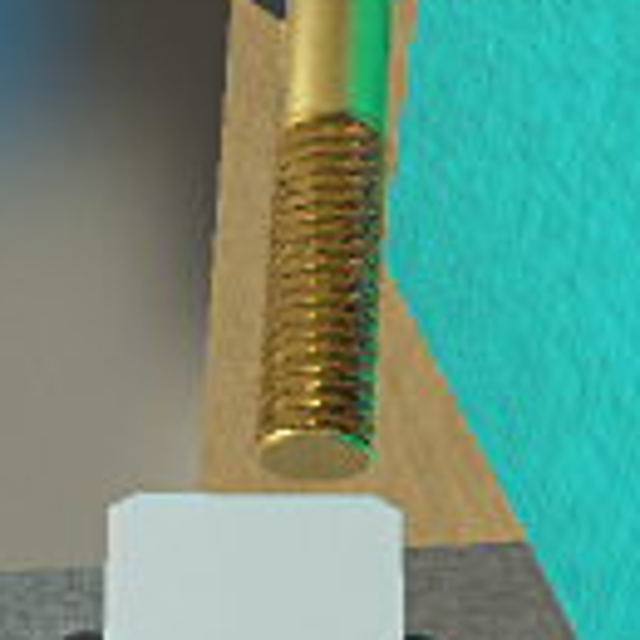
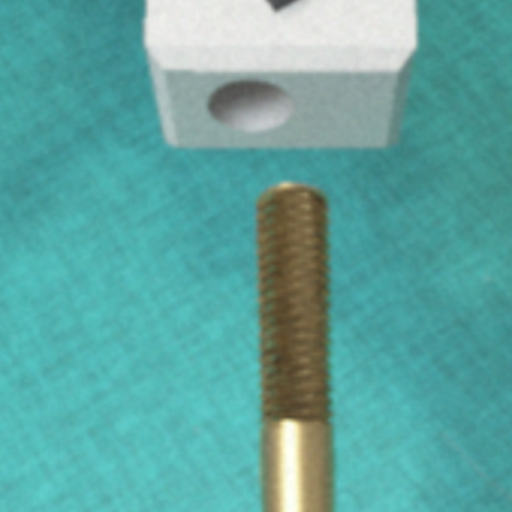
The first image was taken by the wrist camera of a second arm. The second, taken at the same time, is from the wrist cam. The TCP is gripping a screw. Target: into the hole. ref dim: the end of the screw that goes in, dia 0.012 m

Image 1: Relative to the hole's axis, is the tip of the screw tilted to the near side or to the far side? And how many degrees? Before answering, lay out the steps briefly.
Tip at (313, 460)
50 mm back along its center line: (336, 42)
If it were straight, that would be at (310, 37)
The difference has a component of 4.5 px to the far side
At about 5.76 px/mm, that's 4.5 / 5.76 = 0.8 mm
Its tail end leans asin(0.8 / 50) = 1° that way, so its tip points to the near side
So: 1 degree to the near side
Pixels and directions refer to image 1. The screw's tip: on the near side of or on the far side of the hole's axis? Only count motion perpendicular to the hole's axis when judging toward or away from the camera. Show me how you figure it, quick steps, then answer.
Image 1: tip at (313, 460), hole at (239, 544)
Image 2: tip at (292, 199), hole at (250, 106)
Let g be the gap along the axis, d the offset away from image 1's camera, and s the offset to the right in image 1
s ≈ 7.0 mm
In image 1 it looks 8.4 mm out along the axis: 0.94 g - 0.35 d + 0.01 s = 8.4
In image 2 it looks 6.7 mm across the axis (right is positive): 1.0 d + 0.01 s = 6.7
Solving: g = 11.3 mm, d = 6.6 mm
So: Far side
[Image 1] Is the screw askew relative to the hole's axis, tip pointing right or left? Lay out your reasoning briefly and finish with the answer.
Tip at (313, 460)
50 mm back along its center line: (336, 42)
If it were straight, that would be at (310, 37)
The difference has a component of 26.1 px right
At about 9.27 px/mm, that's 26.1 / 9.27 = 2.8 mm
Its tail end leans asin(2.8 / 50) = 3° that way, so its tip points left
So: Left
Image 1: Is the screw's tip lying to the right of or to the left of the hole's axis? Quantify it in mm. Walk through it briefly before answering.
Tip at (313, 460), hole at (239, 544)
Gap along the axis ≈ 11.4 mm
Pushed straight in, it lands at (313, 567)
Its miss has a component of 74.3 px right
Scale that way ≈ 10.56 px/mm
Offset = 74.3 / 10.56 = 7.0 mm
So: 7.0 mm right
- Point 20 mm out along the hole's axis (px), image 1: (241, 352)
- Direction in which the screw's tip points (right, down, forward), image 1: [-0.07, 0.94, -0.34]
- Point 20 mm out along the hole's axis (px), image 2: (250, 229)
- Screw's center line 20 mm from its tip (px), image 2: (294, 323)
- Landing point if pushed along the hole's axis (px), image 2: (292, 132)
